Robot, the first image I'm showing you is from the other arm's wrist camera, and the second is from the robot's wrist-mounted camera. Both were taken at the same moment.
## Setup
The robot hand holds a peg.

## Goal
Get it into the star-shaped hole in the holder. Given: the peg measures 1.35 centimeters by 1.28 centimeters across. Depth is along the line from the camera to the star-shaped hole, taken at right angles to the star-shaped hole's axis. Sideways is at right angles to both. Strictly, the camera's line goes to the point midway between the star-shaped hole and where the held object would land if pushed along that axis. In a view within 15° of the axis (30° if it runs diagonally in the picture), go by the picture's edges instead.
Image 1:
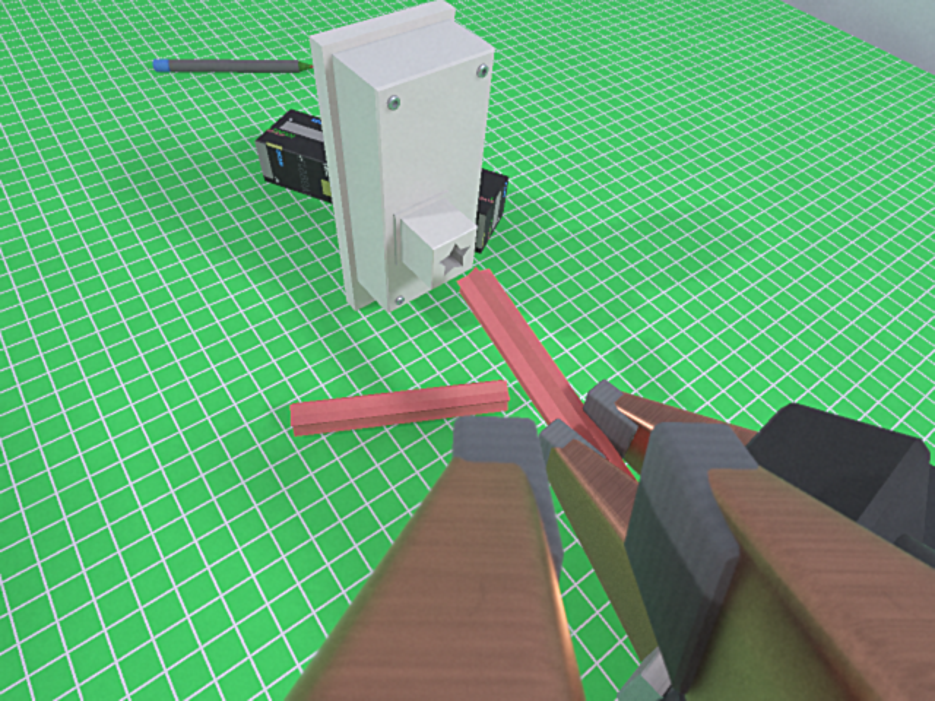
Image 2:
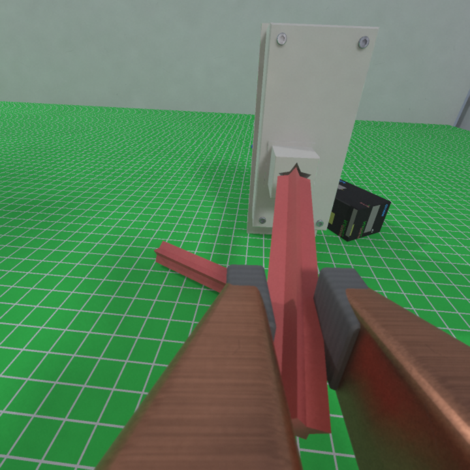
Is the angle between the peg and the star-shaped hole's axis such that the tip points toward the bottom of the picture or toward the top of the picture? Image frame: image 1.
up
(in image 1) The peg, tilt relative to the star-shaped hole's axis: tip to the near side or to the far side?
near side
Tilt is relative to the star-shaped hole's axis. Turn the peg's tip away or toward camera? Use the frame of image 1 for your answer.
away
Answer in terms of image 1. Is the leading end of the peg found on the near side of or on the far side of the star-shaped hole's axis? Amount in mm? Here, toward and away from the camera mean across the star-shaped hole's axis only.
near side, 4.5 mm
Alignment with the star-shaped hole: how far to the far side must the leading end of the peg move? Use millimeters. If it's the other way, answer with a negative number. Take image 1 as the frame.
4.5
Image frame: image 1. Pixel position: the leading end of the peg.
(471,278)
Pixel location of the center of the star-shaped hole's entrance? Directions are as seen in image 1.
(454,259)
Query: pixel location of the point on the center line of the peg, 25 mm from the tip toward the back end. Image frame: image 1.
(510,335)
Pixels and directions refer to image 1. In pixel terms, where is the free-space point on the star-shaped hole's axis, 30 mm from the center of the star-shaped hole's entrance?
(508,310)
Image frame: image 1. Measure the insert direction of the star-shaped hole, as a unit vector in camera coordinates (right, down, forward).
[-0.63, -0.65, 0.42]
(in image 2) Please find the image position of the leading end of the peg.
(292,182)
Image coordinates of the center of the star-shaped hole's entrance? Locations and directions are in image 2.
(294,179)
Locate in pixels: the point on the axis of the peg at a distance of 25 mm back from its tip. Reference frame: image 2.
(292,219)
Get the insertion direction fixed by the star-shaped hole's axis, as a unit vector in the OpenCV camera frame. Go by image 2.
[0.04, -0.53, 0.84]
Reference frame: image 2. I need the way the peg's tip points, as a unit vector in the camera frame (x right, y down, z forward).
[0.17, -0.66, 0.73]
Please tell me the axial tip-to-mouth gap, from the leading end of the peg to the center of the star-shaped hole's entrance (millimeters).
13.4 mm
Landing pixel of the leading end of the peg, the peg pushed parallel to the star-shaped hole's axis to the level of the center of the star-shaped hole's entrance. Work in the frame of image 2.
(288,171)
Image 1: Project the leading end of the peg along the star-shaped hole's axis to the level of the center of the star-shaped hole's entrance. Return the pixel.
(447,256)
